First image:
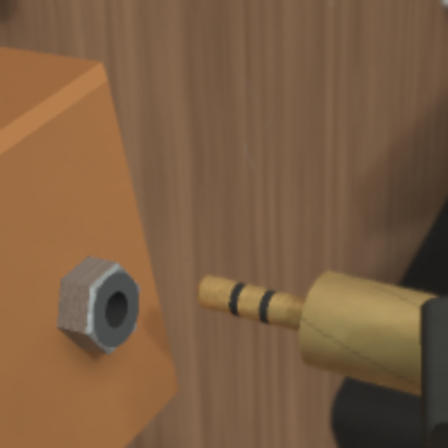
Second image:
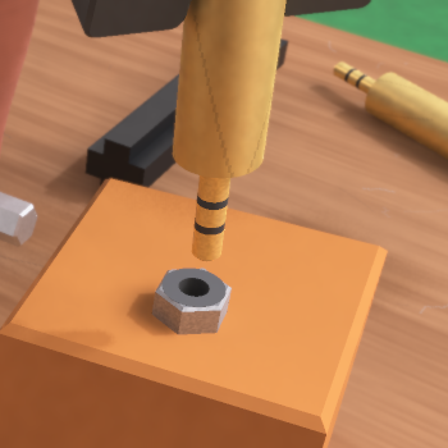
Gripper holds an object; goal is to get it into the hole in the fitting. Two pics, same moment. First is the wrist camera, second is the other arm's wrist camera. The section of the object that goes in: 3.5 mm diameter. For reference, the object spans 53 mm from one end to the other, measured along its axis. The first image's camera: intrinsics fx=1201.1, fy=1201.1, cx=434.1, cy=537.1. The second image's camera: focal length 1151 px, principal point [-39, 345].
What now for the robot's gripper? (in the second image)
Tilt the object's back end 3 degrees to the right, pivoting on its leading end. Shift the object 0.8 mm to the left and 4.6 mm away from the viewer. Then guide it straight in.

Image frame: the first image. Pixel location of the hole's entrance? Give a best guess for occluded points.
[116, 309]

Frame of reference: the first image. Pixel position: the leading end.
[202, 290]

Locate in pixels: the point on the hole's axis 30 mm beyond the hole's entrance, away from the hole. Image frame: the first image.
[368, 367]

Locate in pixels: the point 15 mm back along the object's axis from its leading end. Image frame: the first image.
[329, 321]

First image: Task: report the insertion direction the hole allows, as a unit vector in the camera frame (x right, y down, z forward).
[-0.92, -0.25, 0.31]

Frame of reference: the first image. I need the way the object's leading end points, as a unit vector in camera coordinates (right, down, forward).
[-0.93, -0.27, 0.27]

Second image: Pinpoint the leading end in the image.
[206, 255]

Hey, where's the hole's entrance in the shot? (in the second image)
[193, 287]

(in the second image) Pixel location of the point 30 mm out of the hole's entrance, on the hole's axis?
[231, 72]

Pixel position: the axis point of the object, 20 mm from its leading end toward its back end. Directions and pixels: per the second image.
[223, 106]

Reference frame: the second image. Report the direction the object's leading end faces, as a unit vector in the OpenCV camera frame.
[0.05, 0.76, 0.65]

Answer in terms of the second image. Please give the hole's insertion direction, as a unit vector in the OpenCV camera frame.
[-0.01, 0.76, 0.65]

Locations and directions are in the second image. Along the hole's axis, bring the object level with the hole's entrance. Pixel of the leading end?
[196, 310]

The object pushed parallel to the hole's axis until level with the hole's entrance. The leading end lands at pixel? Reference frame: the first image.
[136, 276]

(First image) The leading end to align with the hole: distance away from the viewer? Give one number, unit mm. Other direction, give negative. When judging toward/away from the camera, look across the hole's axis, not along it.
-2.4
